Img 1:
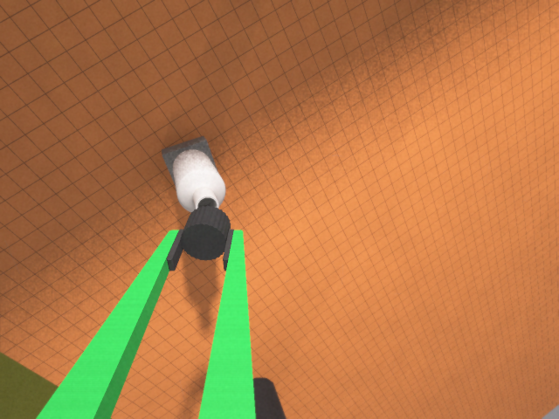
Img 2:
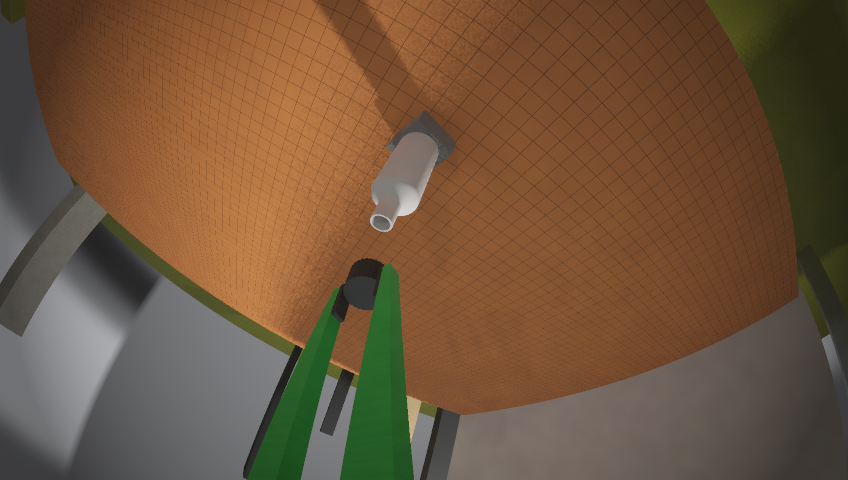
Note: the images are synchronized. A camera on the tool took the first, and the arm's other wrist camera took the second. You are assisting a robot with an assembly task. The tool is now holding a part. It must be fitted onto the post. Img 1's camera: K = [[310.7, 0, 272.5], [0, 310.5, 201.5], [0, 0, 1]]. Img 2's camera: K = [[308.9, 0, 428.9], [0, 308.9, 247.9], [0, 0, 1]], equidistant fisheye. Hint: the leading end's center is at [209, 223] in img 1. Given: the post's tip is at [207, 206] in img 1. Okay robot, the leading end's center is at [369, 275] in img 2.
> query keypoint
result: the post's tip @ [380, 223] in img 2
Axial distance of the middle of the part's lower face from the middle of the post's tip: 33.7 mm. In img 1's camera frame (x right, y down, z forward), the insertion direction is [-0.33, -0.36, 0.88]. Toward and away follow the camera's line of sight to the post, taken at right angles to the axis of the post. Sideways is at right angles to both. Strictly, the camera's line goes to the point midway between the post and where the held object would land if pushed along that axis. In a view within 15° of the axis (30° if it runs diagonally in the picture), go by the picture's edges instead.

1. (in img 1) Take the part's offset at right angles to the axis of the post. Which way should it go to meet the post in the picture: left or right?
Right
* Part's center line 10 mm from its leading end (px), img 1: [205, 236]
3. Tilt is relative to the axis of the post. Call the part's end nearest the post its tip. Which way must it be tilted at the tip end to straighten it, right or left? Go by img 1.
left
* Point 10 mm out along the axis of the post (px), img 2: [374, 235]
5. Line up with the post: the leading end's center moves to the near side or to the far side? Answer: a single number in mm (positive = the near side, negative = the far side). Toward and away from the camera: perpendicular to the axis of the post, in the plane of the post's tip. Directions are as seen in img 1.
-5.7
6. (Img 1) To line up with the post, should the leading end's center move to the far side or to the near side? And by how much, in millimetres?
5.7 mm to the far side
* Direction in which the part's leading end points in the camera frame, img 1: [0.00, -0.51, 0.86]
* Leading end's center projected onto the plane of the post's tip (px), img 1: [200, 198]
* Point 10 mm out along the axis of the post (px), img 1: [210, 213]
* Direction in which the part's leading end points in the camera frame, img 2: [0.00, -0.51, 0.86]
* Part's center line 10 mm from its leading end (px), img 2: [366, 288]
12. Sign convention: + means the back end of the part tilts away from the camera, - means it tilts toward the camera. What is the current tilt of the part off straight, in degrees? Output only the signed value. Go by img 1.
+4
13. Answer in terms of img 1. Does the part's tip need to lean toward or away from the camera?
It needs to lean away from the camera.
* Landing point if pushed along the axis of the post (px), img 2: [390, 228]
